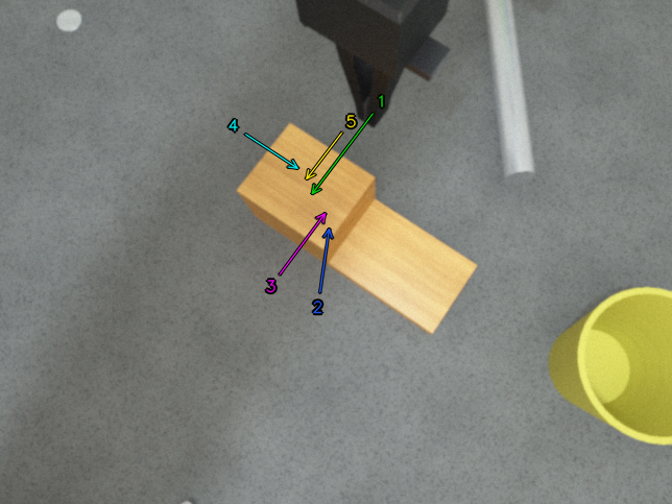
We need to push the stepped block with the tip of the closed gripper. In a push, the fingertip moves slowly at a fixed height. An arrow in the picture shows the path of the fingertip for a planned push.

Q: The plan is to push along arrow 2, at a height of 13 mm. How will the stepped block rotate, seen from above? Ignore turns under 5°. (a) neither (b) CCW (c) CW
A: a

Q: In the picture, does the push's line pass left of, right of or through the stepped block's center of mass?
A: Through it

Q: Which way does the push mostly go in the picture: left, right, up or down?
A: up

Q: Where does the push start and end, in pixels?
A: From [319, 292] to [329, 229]
